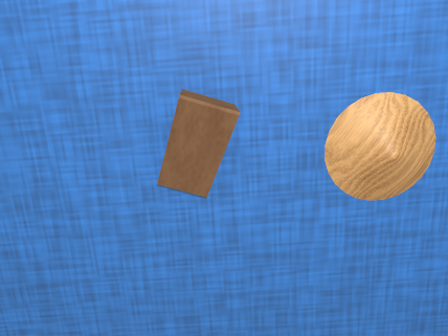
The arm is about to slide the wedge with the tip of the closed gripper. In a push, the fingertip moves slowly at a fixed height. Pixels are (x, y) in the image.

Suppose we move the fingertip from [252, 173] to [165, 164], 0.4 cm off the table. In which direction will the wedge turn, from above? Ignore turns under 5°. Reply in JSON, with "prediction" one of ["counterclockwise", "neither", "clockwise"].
{"prediction": "clockwise"}
